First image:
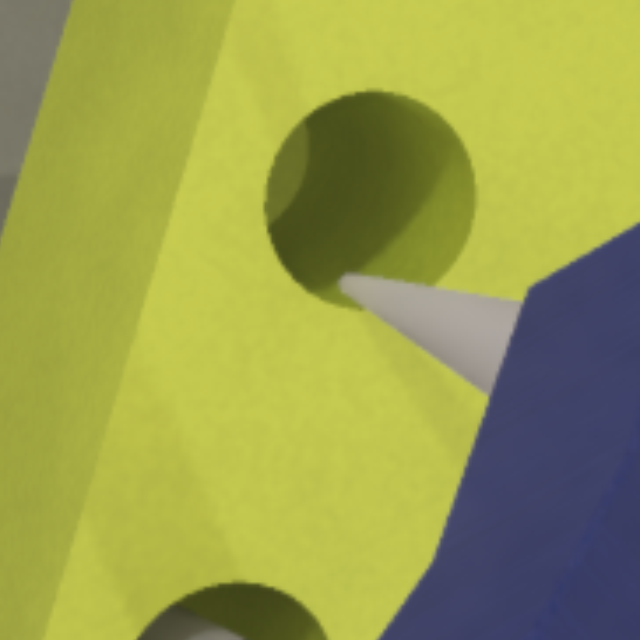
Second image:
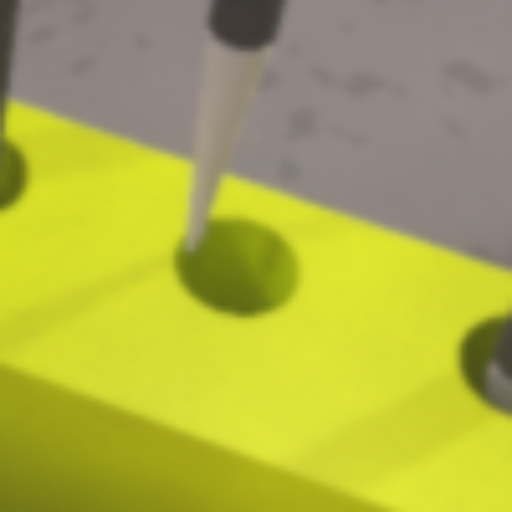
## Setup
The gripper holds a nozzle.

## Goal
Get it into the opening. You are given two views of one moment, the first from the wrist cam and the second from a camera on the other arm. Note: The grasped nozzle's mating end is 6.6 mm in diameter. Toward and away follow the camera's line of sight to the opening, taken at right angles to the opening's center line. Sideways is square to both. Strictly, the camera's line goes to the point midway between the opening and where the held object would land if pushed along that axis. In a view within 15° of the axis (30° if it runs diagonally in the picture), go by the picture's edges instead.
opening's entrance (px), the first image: [372, 200]
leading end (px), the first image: [349, 283]
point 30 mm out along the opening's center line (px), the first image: [564, 263]
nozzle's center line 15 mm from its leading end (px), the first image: [435, 319]
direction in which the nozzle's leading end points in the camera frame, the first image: [-0.52, -0.10, 0.85]
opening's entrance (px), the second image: [236, 265]
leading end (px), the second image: [190, 246]
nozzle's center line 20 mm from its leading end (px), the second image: [219, 125]
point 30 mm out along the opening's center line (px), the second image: [286, 78]
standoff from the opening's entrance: 0.4 mm
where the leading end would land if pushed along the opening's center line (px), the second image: [190, 248]
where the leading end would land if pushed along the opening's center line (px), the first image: [347, 282]
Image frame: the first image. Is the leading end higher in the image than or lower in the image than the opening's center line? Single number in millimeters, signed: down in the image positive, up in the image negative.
+5.3
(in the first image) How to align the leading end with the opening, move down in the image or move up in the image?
up
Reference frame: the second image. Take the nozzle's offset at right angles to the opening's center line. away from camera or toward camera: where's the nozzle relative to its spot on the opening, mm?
away from camera, 0.7 mm
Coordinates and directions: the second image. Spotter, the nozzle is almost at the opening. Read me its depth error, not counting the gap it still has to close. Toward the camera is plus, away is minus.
-0.7 mm
